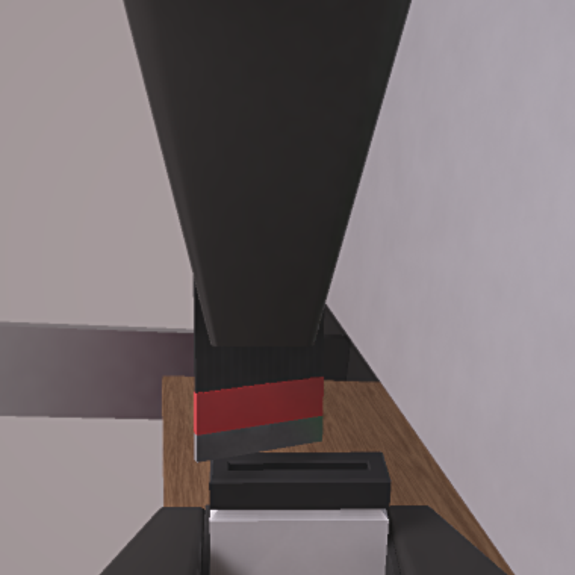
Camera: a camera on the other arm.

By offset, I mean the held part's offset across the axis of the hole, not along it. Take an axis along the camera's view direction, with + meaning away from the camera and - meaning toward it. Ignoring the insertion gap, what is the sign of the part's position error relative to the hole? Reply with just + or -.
-
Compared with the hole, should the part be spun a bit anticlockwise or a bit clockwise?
clockwise
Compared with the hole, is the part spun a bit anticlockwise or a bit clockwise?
anticlockwise
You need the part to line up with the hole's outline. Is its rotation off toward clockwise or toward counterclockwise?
It's off toward counterclockwise.
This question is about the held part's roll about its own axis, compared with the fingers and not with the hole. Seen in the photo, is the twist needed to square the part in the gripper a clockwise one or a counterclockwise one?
It's a clockwise twist.
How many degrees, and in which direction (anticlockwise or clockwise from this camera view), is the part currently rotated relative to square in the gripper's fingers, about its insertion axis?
22.5°, anticlockwise
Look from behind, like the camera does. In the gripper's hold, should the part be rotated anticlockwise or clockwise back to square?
It should be rotated clockwise by 22.5 degrees.
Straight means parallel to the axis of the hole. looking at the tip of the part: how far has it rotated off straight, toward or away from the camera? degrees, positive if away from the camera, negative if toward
-9.6°
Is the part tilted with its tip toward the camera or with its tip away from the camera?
It's tilted 9.6° with its tip toward the camera.
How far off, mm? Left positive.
6 mm
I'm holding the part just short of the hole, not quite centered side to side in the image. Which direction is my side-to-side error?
Leftward.
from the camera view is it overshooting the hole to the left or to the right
to the left
